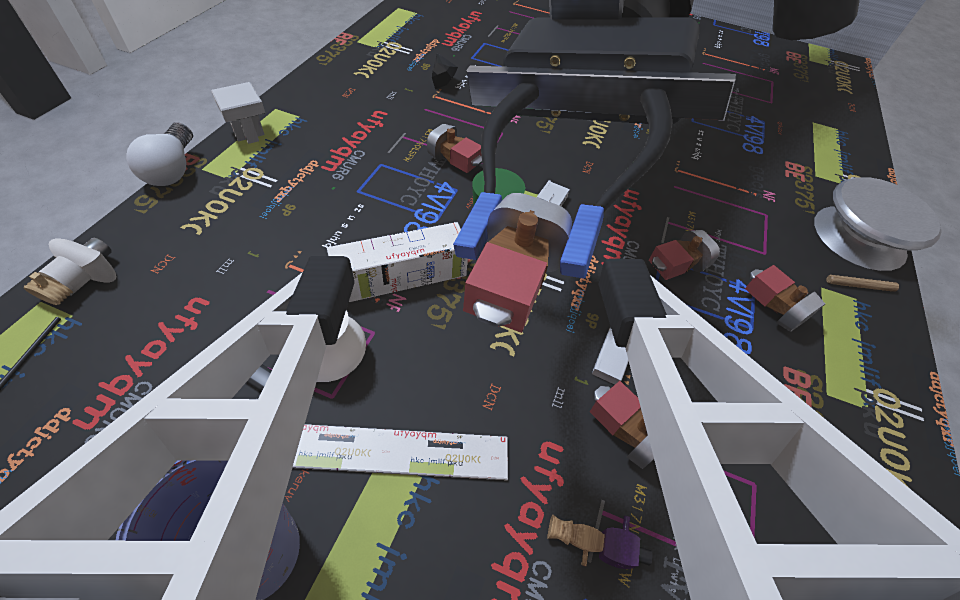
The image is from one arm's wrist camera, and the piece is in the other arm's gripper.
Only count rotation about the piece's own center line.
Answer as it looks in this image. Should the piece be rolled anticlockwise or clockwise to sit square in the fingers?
anticlockwise

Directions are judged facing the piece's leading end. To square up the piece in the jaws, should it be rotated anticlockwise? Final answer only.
yes

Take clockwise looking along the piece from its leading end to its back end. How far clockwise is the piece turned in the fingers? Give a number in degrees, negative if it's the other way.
13

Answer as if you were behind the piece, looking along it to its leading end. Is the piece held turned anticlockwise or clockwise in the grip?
anticlockwise
